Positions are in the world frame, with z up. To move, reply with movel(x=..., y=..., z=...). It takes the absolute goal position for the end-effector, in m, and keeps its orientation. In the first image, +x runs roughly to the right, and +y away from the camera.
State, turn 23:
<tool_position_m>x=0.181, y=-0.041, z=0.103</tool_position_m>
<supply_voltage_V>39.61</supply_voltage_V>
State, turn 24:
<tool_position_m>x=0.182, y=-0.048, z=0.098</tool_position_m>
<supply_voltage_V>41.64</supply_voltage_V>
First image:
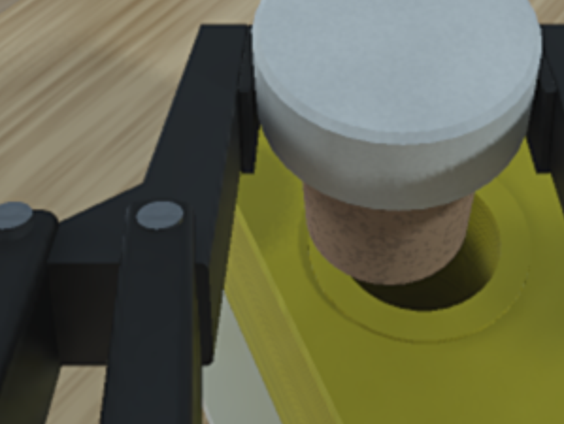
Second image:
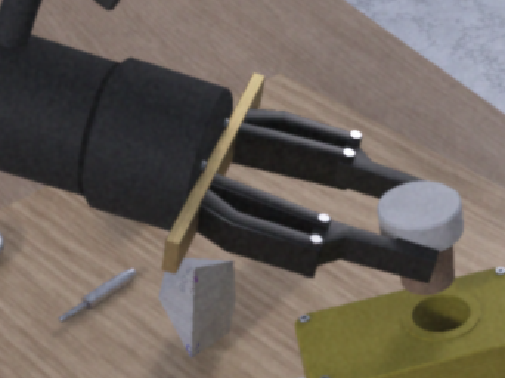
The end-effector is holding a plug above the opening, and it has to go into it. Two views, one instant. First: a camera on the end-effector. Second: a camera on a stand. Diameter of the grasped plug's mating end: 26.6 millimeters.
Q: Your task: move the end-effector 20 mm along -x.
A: movel(x=0.162, y=-0.048, z=0.098)
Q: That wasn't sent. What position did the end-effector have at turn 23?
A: x=0.181, y=-0.041, z=0.103
